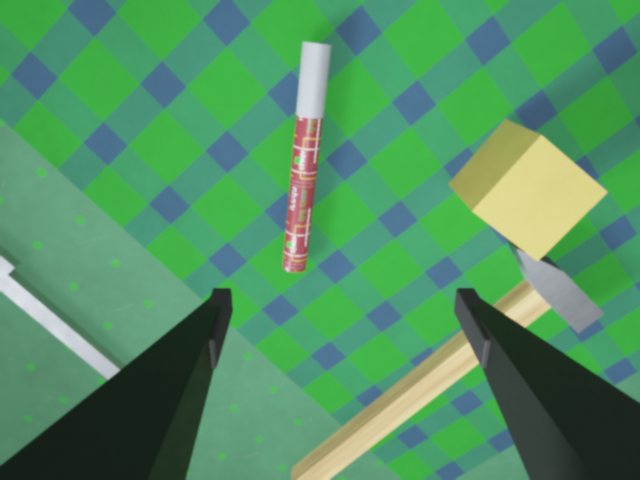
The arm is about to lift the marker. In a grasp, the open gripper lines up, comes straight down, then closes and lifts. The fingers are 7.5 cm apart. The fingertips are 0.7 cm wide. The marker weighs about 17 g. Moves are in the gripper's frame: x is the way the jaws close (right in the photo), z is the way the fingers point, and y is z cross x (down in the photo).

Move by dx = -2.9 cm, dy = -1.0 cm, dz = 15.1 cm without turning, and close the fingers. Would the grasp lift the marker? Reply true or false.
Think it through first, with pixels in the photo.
Open fingertips: (221, 162) and (343, 162)
Their height above the table: 0.7 cm
Way in: clear.
The fingers overlap it by 0.9 cm from their tips.
Width at the pads: 1.5 cm
Once gripped, the pads press on it head-on.
Weight: about 17 g
Center of mass: (304, 164), 0.1 cm horizontally from the middle of where it's gripped
The pads can hold that.
Answer: true

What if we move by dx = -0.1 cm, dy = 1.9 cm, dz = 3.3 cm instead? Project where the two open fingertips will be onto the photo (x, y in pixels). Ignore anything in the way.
(244, 300) and (424, 300)

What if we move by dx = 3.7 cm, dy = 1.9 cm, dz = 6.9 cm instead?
(334, 262) and (489, 262)

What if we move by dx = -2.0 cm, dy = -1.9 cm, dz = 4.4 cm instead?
(197, 204) and (383, 204)

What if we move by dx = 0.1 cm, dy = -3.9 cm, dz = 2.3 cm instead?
(237, 169) and (451, 170)
